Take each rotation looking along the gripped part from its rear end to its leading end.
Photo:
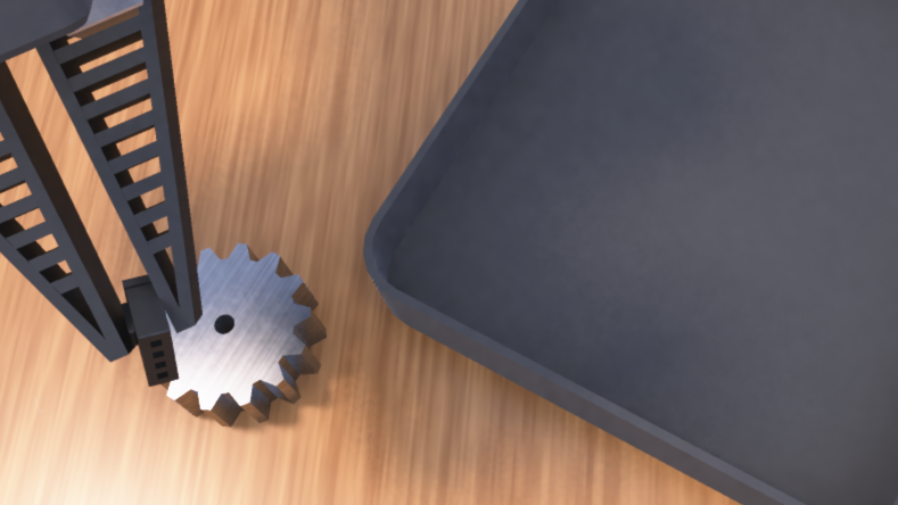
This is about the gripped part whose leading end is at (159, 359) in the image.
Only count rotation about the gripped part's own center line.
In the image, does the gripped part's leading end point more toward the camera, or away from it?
toward
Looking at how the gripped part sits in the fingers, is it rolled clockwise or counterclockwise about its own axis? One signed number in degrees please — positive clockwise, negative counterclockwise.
-17.6
